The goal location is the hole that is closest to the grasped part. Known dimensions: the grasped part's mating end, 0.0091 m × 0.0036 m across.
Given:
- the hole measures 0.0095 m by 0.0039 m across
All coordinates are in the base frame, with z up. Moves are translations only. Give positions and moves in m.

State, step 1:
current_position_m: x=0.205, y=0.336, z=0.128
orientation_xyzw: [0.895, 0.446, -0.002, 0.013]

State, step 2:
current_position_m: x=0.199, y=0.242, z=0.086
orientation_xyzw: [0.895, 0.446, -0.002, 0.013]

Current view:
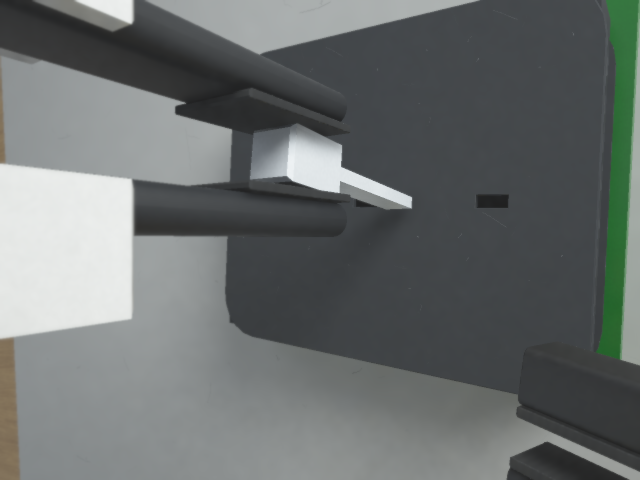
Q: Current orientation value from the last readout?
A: [0.895, 0.446, -0.002, 0.013]

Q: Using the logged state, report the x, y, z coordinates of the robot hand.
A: x=0.199, y=0.242, z=0.086

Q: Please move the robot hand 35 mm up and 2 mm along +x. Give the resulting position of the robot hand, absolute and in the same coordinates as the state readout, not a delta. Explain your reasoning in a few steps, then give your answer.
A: Now at x=0.199, y=0.242, z=0.086
Move by x=0.002, y=0.000, z=0.035
x: 0.199 + 0.002 = 0.201
y: 0.242 + 0.000 = 0.242
z: 0.086 + 0.035 = 0.121
=> x=0.201, y=0.242, z=0.121

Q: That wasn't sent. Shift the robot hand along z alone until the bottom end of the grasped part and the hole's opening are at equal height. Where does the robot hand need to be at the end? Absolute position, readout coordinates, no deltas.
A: x=0.199, y=0.242, z=0.083

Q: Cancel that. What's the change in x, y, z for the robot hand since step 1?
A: x=-0.006, y=-0.094, z=-0.042
